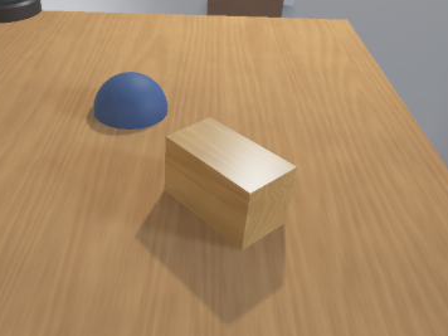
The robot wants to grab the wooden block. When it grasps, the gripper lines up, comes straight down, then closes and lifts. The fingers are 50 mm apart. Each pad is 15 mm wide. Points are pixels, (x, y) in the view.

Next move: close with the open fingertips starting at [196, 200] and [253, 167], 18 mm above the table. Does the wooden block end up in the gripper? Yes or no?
Yes
